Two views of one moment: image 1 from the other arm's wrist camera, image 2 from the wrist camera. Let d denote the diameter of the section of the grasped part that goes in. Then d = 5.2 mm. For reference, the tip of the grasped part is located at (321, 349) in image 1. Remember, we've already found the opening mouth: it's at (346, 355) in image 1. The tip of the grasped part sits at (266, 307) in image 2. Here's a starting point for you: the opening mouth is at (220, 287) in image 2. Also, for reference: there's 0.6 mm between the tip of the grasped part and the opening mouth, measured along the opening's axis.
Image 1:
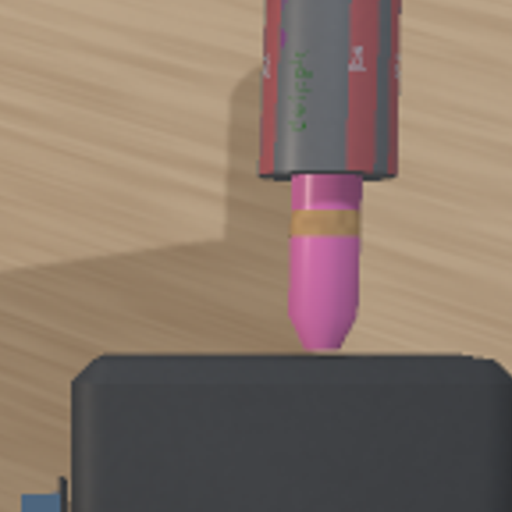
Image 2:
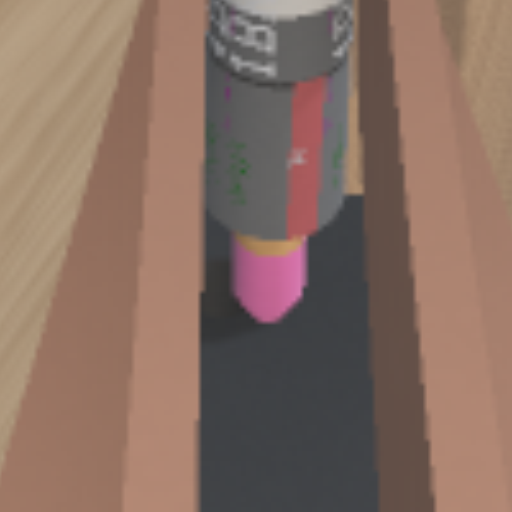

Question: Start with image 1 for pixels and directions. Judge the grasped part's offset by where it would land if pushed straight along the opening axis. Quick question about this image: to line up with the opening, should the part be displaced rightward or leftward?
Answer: It should be displaced rightward.

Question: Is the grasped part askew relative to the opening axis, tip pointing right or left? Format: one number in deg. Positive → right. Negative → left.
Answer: -0.9

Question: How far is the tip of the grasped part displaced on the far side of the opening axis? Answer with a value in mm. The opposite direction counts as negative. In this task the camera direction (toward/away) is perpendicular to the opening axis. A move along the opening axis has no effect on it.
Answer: -3.5

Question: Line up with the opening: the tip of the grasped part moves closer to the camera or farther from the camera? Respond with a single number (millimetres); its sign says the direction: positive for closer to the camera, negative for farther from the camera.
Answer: -3.5
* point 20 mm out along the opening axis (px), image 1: (351, 90)
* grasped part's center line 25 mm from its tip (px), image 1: (332, 9)
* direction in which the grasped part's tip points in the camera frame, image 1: [-0.01, 0.99, 0.11]
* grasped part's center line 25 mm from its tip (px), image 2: (277, 55)
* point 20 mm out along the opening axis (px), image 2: (229, 94)
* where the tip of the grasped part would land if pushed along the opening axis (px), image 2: (266, 312)
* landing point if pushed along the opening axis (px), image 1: (321, 357)

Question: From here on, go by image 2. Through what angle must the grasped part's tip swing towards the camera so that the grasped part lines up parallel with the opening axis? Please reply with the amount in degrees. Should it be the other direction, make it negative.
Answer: -0.9

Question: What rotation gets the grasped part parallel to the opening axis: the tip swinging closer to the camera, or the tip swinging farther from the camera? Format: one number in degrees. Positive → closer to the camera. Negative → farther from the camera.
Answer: -0.9
